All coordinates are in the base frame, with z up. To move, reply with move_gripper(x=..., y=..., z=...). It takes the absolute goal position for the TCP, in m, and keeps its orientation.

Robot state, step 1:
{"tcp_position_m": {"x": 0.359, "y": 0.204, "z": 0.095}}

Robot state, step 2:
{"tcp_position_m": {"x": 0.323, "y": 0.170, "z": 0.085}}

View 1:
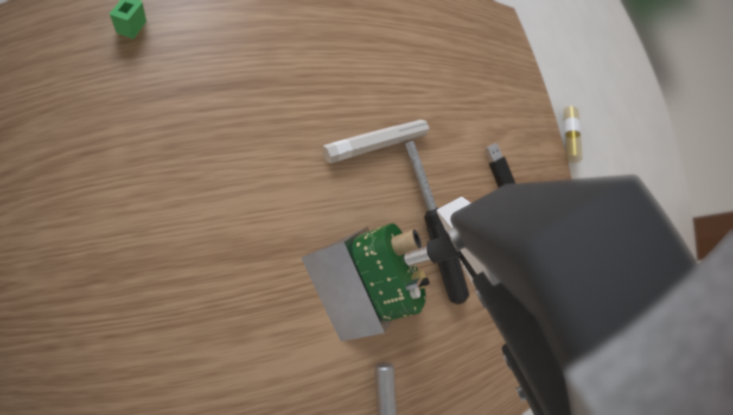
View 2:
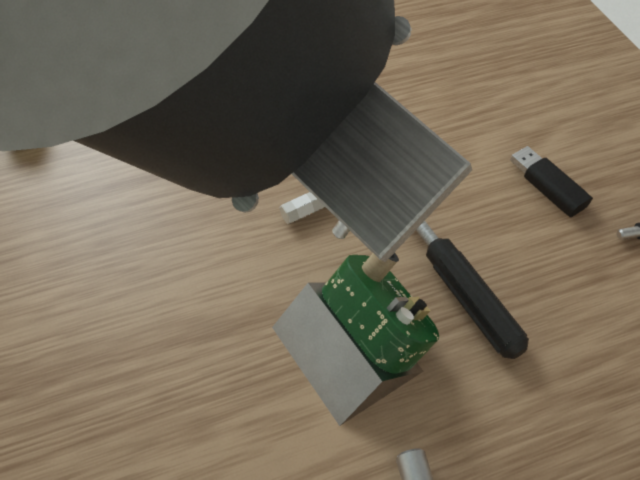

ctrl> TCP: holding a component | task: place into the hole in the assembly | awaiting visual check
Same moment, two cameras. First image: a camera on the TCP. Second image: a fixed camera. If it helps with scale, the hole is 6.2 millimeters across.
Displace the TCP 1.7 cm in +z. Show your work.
Now at {"x": 0.323, "y": 0.170, "z": 0.085}
Move by {"x": 0.000, "y": 0.000, "z": 0.017}
x: 0.323 + 0.000 = 0.323
y: 0.170 + 0.000 = 0.170
z: 0.085 + 0.017 = 0.102
Answer: move_gripper(x=0.323, y=0.170, z=0.102)
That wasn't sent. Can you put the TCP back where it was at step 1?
move_gripper(x=0.359, y=0.204, z=0.095)
